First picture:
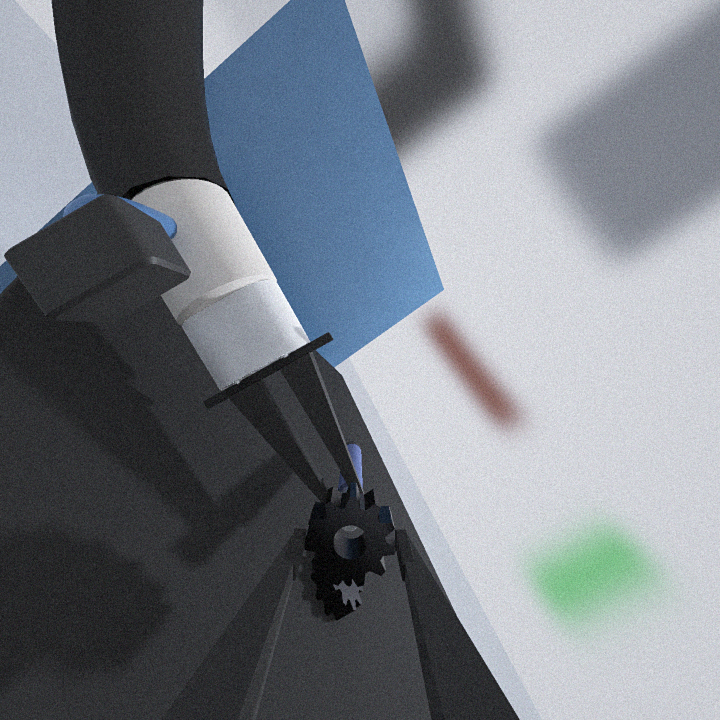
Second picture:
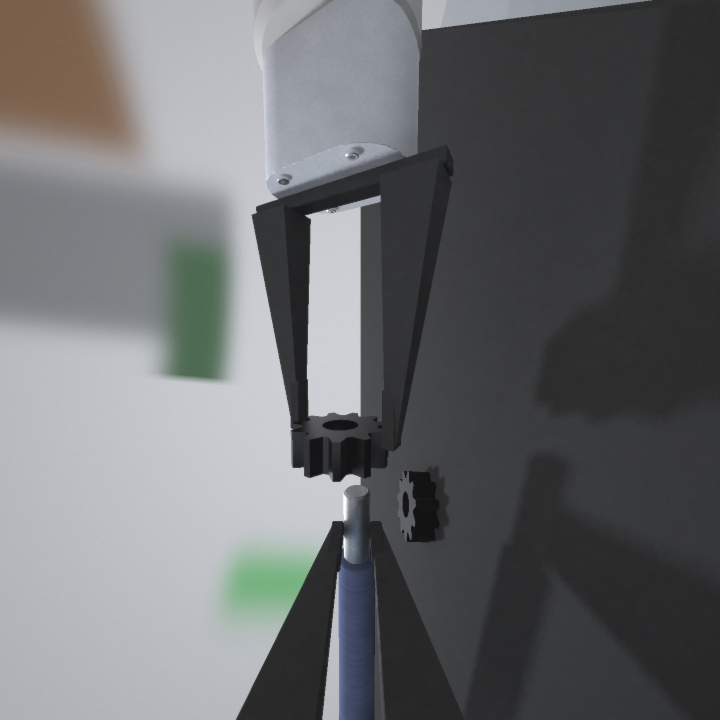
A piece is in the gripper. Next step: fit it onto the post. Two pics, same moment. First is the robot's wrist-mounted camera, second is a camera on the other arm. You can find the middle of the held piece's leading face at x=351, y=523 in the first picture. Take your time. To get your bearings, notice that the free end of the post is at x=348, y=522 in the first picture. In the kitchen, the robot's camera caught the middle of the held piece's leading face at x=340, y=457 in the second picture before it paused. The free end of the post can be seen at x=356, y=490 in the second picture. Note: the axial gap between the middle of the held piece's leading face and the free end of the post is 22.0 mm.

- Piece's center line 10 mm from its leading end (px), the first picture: x=350, y=534
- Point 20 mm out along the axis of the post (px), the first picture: x=347, y=542
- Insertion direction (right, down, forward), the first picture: [0.00, -0.02, 1.00]
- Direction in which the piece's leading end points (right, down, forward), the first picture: [-0.01, -0.03, 1.00]
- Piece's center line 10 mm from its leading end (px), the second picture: x=340, y=437
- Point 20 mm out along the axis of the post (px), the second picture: x=357, y=453
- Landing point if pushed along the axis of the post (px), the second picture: x=340, y=501
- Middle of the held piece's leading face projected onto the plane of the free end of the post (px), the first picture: x=351, y=503
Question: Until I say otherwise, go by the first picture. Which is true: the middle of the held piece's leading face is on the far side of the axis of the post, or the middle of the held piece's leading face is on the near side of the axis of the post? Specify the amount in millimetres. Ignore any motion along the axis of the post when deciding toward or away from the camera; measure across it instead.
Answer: Near side, 12.3 mm
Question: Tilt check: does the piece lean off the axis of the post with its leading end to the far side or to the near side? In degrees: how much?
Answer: Near side, 1 degree
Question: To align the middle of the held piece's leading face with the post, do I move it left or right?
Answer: Left
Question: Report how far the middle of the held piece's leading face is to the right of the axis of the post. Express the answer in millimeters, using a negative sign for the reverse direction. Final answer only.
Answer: 1.6
